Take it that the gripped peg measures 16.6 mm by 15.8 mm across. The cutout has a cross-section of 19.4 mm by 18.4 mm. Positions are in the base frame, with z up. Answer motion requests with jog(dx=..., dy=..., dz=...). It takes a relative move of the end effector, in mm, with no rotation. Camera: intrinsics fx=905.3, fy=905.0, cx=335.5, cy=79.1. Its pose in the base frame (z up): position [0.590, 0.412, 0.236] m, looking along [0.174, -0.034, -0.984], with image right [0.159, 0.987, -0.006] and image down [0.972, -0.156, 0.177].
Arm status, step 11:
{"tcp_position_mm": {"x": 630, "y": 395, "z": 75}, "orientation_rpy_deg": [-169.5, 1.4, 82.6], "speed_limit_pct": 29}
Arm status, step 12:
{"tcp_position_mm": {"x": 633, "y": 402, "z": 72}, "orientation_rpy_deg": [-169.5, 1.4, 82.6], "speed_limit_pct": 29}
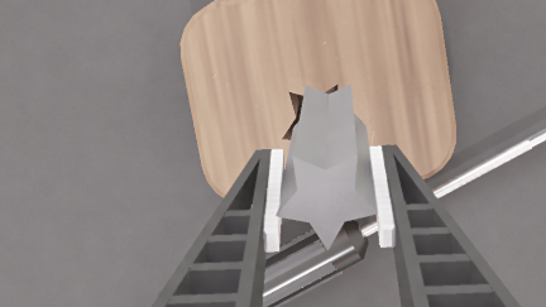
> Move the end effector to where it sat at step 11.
jog(dx=-3, dy=-7, dz=3)
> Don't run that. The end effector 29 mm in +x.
jog(dx=29, dy=0, dz=0)
